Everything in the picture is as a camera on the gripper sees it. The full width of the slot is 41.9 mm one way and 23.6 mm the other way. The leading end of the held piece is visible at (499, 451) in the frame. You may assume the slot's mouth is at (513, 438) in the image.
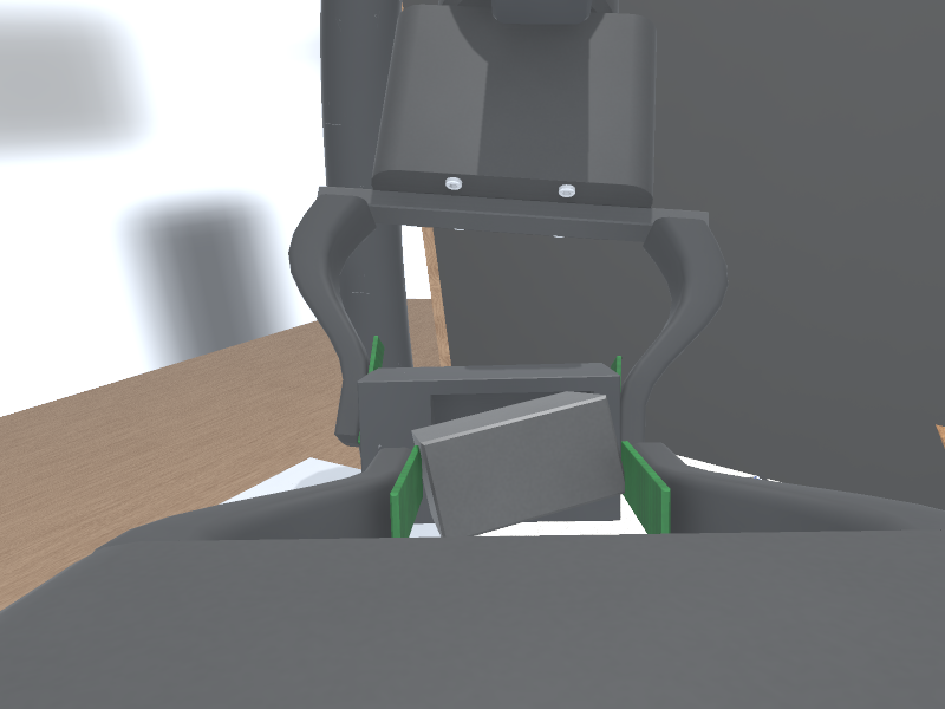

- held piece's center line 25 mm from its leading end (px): (525, 466)
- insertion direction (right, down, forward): [0.03, -0.10, 0.99]
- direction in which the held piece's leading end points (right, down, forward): [-0.16, 0.03, 0.99]

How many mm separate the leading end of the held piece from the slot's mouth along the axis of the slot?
Unclear from nearly end-on: roughly 3 to 20 mm. A look from the side would help.
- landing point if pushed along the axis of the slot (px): (499, 438)
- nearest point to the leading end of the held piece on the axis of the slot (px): (514, 451)

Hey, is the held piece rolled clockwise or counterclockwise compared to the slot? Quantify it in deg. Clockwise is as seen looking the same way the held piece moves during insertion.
counterclockwise, 11°

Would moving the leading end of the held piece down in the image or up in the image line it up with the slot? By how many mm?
0 mm

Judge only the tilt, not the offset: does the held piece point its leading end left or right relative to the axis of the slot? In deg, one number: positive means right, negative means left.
-11

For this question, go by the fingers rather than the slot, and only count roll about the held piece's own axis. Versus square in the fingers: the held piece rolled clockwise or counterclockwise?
counterclockwise

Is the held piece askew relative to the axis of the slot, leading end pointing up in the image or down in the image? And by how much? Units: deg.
down, 8°

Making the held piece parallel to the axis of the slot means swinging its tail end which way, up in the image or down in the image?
down
